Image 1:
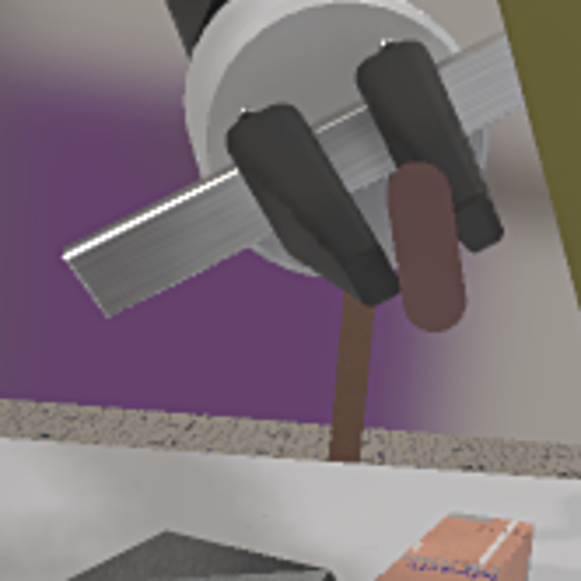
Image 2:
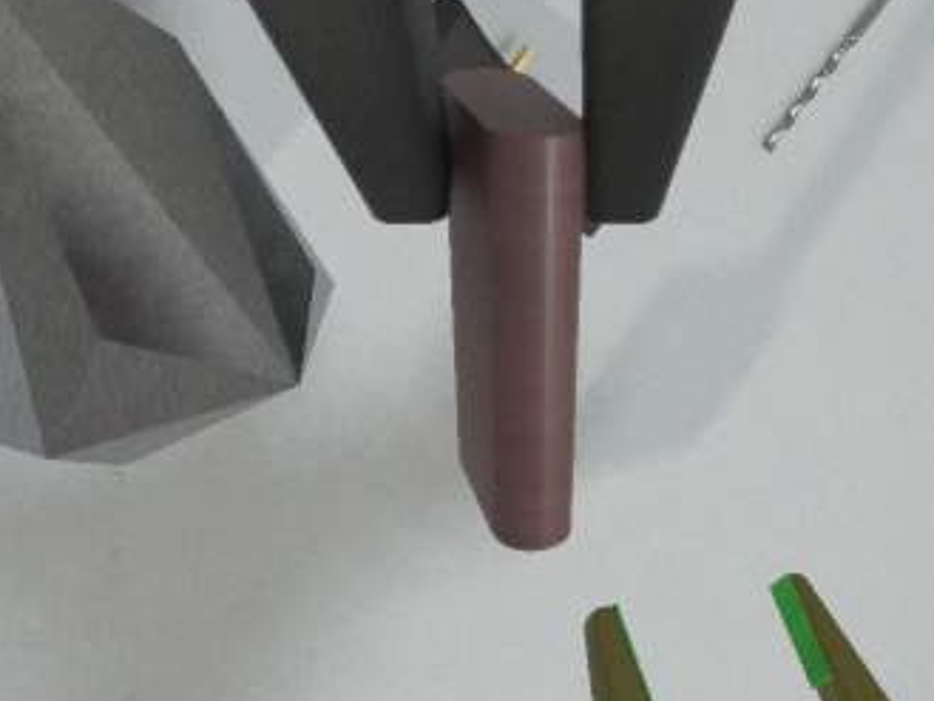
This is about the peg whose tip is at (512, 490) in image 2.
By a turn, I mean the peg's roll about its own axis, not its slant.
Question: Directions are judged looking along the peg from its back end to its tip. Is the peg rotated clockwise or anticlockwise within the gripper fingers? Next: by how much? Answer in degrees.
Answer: 19.4° anticlockwise
